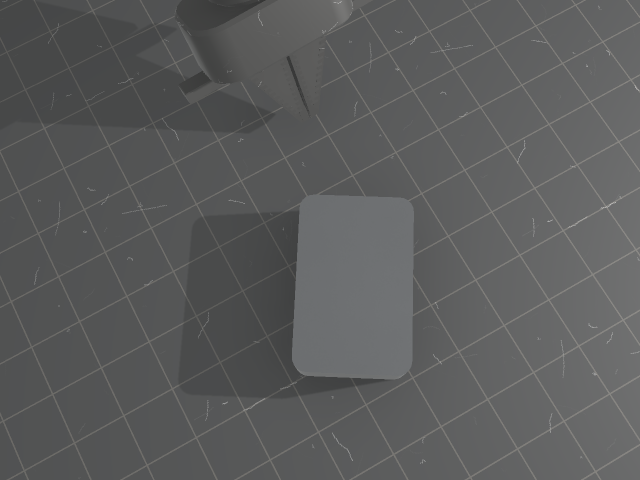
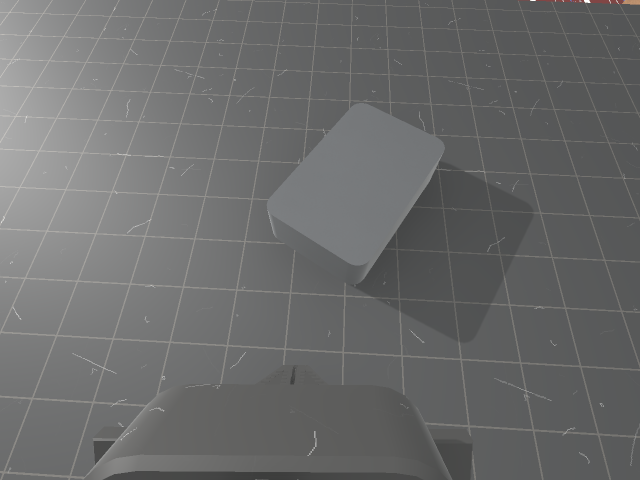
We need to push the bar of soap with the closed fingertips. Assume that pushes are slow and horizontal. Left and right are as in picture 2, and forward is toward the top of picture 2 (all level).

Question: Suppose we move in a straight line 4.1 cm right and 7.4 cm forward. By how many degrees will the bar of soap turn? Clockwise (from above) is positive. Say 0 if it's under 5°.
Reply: -20
